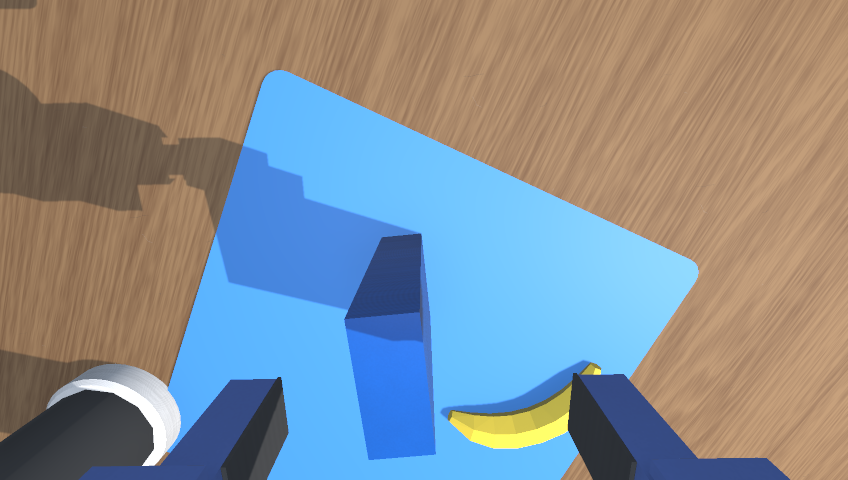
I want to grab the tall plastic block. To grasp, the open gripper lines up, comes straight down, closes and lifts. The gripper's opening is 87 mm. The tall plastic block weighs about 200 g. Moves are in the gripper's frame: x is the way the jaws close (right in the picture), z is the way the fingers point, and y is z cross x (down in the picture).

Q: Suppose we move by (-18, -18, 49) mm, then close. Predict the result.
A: It's held firmly, and lifts cleanly.

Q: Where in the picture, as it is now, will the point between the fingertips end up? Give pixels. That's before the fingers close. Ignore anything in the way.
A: (384, 288)
